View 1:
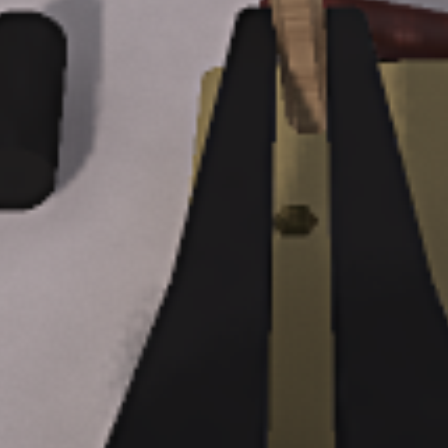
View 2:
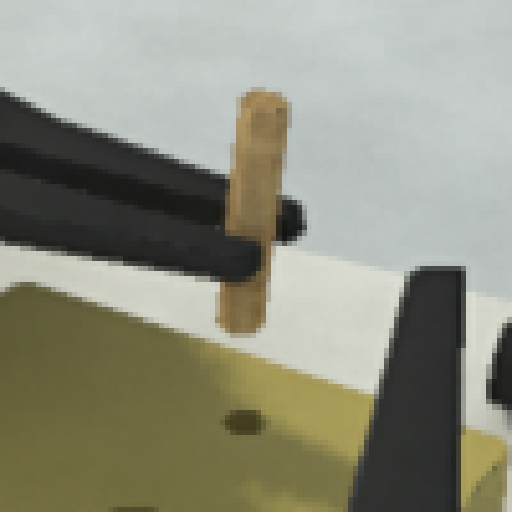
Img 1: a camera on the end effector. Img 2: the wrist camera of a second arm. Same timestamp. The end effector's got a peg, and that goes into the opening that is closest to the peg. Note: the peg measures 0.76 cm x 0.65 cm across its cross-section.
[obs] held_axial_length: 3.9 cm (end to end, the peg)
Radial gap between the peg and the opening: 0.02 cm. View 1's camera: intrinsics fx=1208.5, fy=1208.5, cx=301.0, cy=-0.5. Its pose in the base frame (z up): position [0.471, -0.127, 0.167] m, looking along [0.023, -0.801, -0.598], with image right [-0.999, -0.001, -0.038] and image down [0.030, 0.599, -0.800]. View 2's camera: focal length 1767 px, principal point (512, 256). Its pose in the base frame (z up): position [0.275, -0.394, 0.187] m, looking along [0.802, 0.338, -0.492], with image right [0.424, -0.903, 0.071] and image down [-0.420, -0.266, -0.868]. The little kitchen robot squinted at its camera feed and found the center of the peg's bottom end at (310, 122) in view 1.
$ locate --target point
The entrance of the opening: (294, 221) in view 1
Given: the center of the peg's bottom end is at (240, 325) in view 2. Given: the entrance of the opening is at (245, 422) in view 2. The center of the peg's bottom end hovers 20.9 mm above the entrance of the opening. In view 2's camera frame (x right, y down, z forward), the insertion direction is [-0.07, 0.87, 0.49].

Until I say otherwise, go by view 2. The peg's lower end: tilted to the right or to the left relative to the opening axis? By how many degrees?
Left, 6°
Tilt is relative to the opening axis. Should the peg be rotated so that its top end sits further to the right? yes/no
no
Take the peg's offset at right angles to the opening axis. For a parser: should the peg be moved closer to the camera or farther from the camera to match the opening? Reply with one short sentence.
It should be moved farther from the camera.
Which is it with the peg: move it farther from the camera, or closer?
Move it farther from the camera, 3.4 mm.
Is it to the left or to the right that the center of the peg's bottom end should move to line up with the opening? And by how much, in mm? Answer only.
Right, 0.9 mm
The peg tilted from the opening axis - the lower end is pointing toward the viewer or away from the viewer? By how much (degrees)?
0°
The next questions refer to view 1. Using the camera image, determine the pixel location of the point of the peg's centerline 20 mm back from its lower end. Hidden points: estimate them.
(298, 14)
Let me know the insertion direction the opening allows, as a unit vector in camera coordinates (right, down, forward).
[0.04, 0.80, 0.60]
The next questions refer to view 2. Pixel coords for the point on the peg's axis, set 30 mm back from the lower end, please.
(259, 153)
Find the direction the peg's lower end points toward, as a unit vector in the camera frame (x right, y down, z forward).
[-0.17, 0.87, 0.47]
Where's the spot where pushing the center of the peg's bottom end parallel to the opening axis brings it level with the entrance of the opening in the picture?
(240, 434)
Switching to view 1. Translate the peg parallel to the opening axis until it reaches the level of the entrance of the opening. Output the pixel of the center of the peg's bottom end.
(315, 215)
